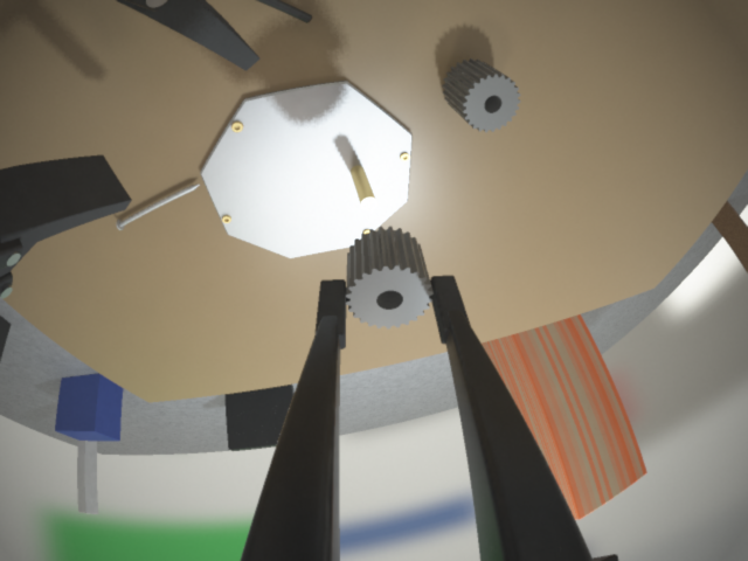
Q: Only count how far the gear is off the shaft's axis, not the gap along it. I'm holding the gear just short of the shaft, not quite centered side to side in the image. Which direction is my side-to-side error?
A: Leftward.

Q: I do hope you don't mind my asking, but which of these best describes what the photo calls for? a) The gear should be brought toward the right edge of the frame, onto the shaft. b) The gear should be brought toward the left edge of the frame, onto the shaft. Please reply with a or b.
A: a

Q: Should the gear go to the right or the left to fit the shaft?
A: It should go to the right.

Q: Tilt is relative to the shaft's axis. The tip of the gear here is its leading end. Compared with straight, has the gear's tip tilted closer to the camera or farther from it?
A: Farther from the camera.

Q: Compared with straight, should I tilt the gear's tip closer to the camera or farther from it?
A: Closer to the camera.

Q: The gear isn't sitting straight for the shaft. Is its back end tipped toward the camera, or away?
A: Toward

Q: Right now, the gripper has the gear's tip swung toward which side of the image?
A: Right

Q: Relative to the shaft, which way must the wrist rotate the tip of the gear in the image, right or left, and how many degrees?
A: Left, 7 degrees
